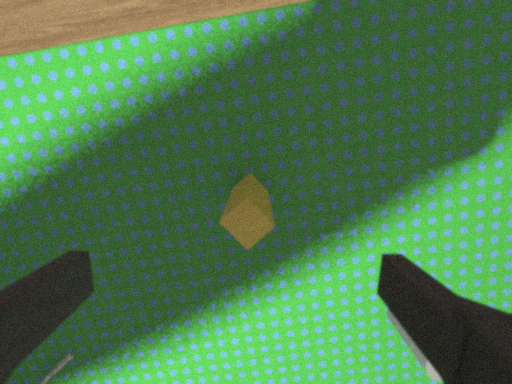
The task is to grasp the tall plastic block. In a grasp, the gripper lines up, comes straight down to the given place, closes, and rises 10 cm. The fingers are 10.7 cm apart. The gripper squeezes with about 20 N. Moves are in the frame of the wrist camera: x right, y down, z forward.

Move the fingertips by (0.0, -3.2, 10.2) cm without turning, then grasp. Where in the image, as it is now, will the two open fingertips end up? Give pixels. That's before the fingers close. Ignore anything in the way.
(176, 189) and (316, 190)

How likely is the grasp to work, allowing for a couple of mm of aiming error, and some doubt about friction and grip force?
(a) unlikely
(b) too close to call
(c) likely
a

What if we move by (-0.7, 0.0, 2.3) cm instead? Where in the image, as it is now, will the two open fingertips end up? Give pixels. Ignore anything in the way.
(109, 256) and (341, 258)

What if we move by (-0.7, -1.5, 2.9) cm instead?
(116, 221) and (336, 223)

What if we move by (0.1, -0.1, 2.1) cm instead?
(122, 254) and (359, 256)

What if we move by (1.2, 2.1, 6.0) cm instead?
(175, 275) and (352, 277)

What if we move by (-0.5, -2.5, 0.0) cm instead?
(79, 203) and (366, 206)

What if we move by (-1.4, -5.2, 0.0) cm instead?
(53, 132) and (340, 135)

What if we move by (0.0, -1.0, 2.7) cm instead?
(128, 233) and (352, 235)
